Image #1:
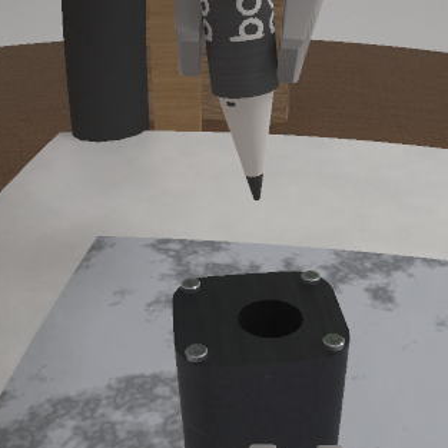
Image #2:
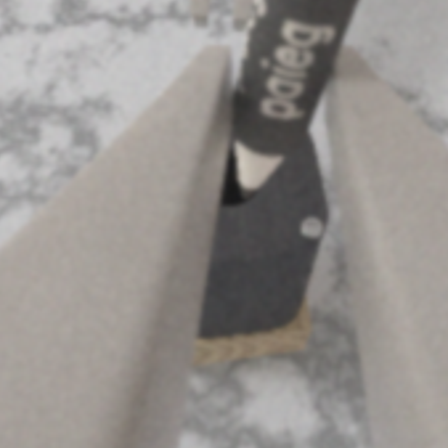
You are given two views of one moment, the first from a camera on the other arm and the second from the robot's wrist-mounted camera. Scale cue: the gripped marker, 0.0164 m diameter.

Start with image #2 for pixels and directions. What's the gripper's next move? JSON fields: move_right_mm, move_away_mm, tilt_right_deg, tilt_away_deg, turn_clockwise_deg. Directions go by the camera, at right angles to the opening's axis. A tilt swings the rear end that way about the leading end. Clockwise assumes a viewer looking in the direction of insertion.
{"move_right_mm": -4.6, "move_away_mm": 17.6, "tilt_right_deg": -6, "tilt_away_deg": -2, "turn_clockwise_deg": 0}
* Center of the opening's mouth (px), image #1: (270,318)
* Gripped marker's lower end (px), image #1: (256,199)
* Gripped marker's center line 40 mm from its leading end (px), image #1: (242,55)
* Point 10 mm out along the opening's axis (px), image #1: (270,286)
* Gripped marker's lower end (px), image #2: (246,195)
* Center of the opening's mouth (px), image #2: (229,177)
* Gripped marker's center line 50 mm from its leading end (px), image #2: (285,66)
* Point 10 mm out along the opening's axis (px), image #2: (230,160)
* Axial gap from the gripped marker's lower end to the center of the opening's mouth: 26.5 mm
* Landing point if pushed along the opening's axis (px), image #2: (242,239)
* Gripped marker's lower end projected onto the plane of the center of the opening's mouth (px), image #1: (256,282)
